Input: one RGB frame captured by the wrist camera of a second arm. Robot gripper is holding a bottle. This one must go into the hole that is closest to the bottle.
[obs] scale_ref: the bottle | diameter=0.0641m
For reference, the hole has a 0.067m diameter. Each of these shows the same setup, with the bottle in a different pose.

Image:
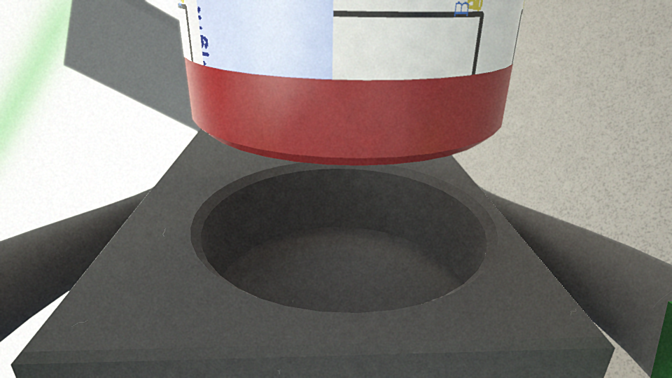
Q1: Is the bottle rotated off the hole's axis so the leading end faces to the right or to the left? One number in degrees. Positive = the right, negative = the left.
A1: 0.0
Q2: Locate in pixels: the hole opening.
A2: [343, 213]
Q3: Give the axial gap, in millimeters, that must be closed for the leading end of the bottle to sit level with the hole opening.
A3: 24.3 mm

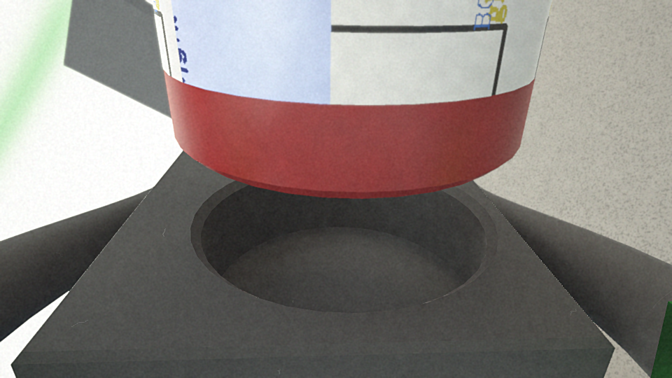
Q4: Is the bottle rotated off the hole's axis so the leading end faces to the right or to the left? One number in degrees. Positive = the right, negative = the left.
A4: -0.1
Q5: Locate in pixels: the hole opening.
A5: [343, 213]
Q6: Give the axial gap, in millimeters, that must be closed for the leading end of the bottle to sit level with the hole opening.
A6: 24.2 mm

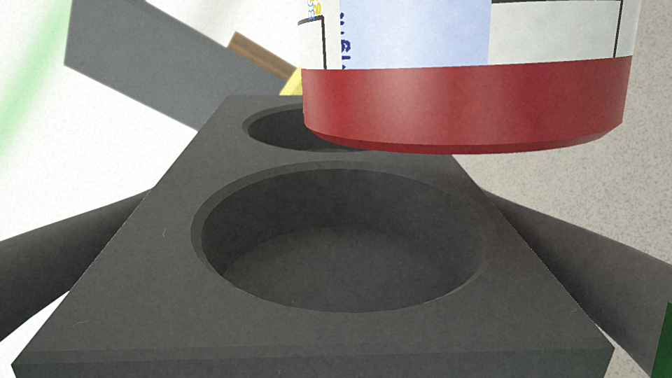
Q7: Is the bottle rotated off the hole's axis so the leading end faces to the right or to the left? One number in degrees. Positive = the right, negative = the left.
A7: 4.5
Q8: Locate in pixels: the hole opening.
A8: [343, 213]
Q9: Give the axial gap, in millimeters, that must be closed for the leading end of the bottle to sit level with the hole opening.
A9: 22.5 mm

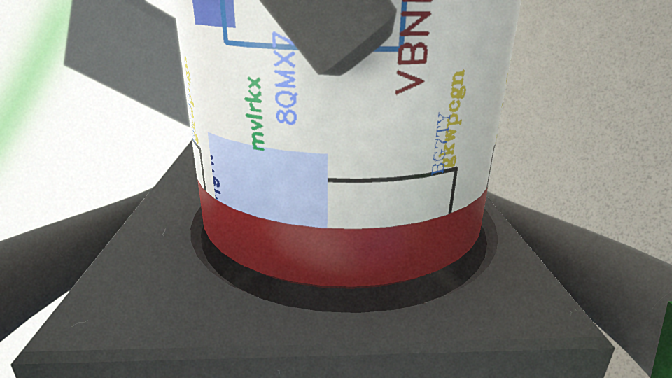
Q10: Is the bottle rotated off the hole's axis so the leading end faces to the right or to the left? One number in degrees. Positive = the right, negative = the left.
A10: 0.1
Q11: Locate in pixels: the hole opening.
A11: [343, 213]
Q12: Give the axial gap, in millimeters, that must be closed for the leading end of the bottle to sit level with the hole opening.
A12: 0.7 mm

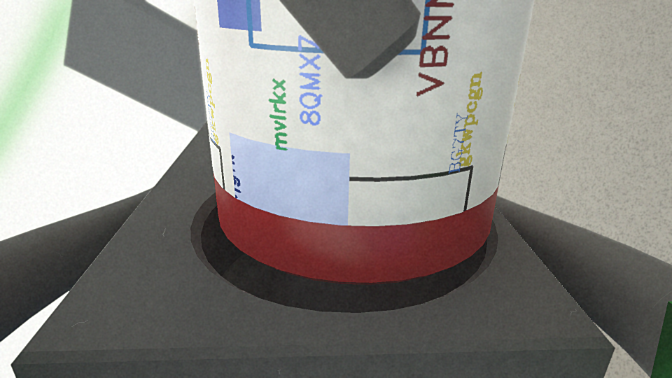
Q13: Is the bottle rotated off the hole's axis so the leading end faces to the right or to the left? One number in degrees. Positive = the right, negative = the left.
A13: 0.0
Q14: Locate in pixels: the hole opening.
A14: [343, 213]
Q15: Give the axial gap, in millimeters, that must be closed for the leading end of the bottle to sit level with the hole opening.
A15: 0.2 mm

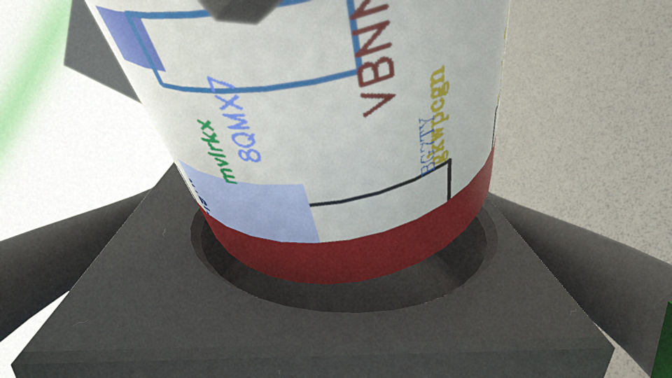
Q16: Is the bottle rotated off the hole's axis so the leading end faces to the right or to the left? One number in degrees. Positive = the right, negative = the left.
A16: 9.8
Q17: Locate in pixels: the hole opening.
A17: [343, 213]
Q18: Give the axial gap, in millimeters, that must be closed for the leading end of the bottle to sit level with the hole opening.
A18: 10.9 mm

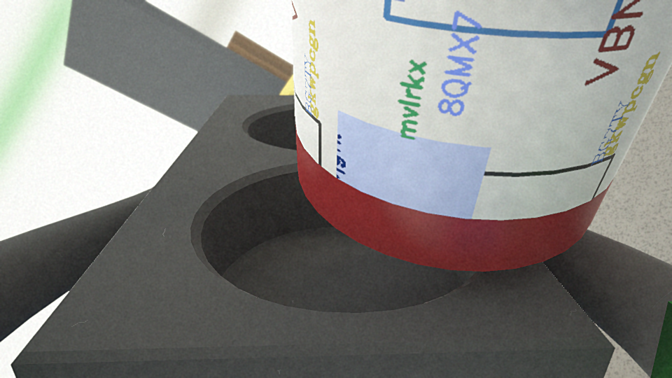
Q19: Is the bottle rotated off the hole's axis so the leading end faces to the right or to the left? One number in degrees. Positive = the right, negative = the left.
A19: -2.0
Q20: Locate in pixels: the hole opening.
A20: [343, 213]
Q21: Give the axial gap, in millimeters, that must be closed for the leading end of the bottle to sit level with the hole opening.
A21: 11.4 mm

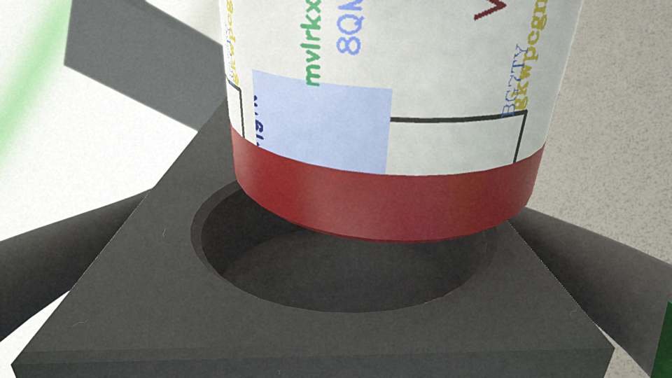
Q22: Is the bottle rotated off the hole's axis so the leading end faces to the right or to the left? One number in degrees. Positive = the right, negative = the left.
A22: -0.8
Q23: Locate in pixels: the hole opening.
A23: [343, 213]
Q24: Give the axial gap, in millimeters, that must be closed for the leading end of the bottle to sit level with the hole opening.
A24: 12.4 mm
